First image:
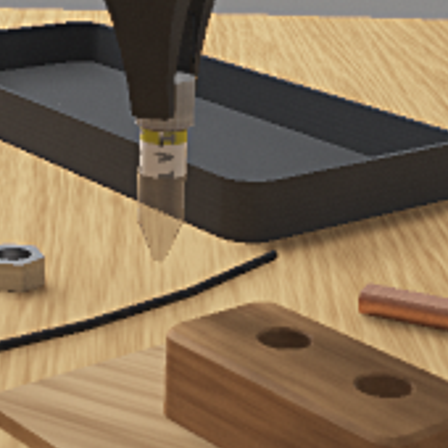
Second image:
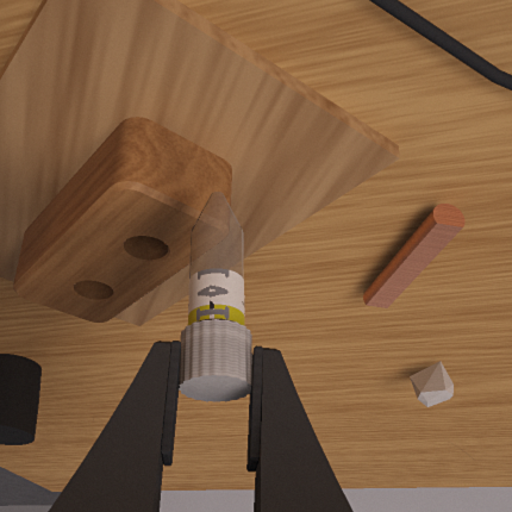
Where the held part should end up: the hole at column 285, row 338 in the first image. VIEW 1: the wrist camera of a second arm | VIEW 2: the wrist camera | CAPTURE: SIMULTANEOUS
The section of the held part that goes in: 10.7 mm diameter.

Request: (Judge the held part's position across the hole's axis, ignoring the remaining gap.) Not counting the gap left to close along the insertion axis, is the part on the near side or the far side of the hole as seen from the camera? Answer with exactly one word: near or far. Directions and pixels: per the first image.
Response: far
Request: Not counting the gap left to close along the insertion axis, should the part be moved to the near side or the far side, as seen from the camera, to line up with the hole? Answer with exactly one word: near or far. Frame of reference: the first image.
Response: near
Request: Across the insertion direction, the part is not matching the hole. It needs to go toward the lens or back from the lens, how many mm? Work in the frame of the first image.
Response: Toward the lens, 25.3 mm.
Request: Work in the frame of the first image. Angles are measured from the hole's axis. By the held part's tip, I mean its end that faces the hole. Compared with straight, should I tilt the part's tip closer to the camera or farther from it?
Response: Farther from the camera.
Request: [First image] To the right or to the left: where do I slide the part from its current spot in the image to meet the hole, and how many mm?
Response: To the right, 29.6 mm
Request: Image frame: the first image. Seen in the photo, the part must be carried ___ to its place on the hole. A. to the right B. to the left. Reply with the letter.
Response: A
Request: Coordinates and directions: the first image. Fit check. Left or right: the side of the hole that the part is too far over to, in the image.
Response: Left
